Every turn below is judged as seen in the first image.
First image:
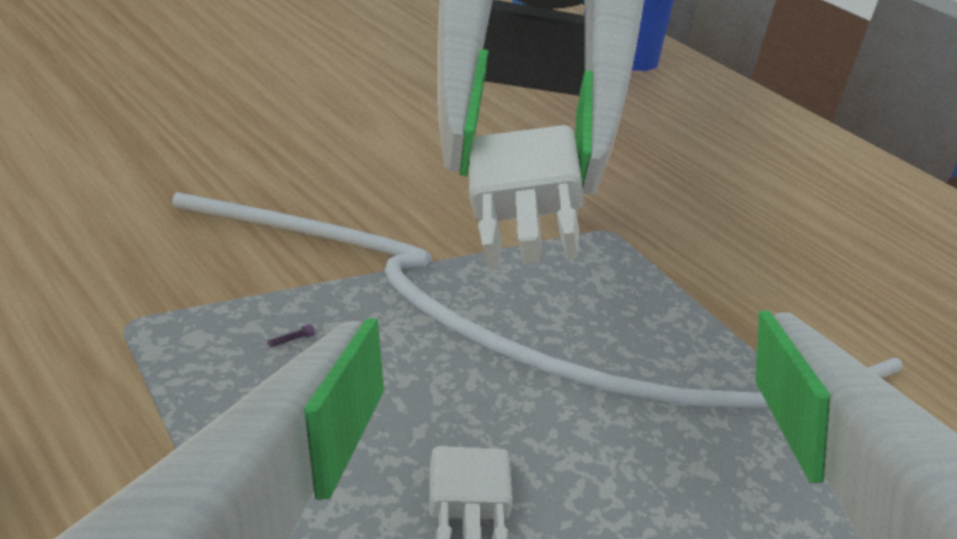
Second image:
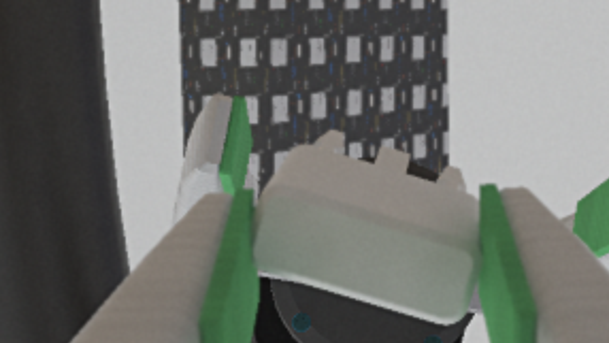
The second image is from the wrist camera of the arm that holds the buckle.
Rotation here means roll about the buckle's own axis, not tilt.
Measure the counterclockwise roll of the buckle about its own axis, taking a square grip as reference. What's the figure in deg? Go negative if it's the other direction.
17
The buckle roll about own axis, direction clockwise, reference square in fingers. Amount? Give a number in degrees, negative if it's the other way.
-17
